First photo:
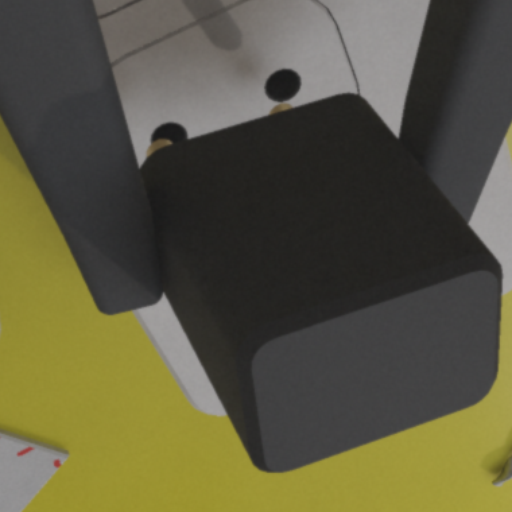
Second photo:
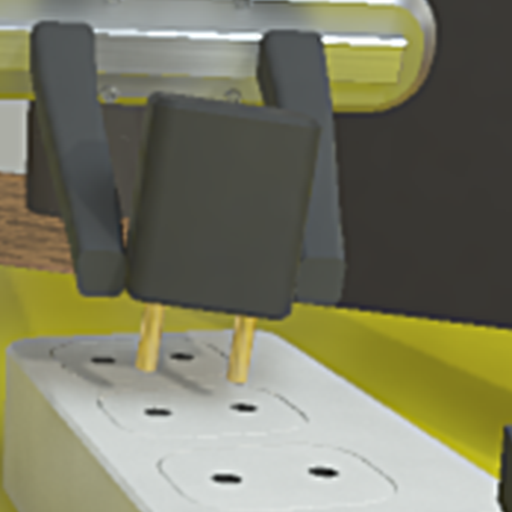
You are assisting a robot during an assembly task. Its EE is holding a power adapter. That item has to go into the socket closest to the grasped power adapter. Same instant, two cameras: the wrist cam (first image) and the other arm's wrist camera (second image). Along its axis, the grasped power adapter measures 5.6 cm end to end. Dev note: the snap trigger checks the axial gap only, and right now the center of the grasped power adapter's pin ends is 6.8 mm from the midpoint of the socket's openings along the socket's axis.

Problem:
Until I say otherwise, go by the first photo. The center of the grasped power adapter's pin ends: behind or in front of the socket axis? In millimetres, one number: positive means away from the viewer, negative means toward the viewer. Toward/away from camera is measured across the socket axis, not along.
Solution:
-2.1
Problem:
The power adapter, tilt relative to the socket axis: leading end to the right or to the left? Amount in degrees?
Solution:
6° left
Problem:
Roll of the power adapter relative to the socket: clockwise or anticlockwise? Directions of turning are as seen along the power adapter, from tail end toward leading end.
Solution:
clockwise
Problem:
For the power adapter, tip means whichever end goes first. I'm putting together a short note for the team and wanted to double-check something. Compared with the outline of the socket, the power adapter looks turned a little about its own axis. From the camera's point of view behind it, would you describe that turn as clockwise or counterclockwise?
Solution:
Clockwise
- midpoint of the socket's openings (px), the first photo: (225, 112)
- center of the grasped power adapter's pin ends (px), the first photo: (220, 132)
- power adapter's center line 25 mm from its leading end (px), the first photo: (282, 227)
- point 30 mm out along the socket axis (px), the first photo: (278, 234)
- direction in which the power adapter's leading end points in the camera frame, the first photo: [-0.37, -0.66, 0.65]
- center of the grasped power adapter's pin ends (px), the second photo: (190, 375)
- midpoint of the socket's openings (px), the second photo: (201, 410)
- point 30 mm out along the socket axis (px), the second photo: (208, 267)
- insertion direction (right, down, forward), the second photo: [-0.04, 0.98, 0.18]
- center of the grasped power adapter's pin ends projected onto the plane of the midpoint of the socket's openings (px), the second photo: (189, 407)
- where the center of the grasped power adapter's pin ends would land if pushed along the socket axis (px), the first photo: (209, 106)
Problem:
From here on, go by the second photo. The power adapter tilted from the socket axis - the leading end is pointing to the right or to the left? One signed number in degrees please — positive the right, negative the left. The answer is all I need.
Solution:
-6
